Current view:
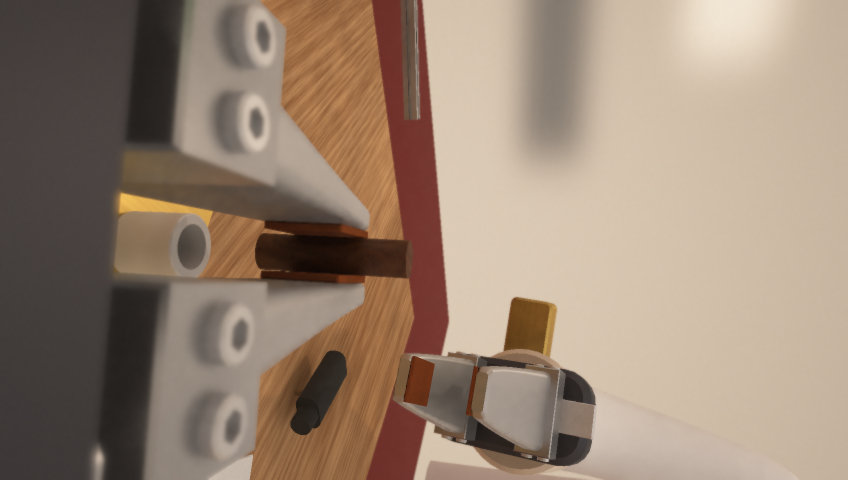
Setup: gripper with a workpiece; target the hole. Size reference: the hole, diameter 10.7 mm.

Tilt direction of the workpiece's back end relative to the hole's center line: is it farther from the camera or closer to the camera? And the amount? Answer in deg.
3° farther

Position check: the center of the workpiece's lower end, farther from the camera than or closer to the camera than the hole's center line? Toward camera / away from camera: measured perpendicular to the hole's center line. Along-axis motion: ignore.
Farther

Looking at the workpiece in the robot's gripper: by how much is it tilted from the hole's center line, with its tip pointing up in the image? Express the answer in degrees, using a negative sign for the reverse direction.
0

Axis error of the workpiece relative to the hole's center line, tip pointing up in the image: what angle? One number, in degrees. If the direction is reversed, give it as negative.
0

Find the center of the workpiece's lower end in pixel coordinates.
(263, 251)

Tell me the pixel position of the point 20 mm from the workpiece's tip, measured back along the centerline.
(340, 255)

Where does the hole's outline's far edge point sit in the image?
(205, 247)

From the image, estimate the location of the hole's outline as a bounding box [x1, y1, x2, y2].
[177, 224, 205, 269]

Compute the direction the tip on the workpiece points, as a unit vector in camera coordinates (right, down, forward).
[-0.98, -0.05, 0.17]

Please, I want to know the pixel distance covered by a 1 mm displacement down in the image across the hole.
4.3
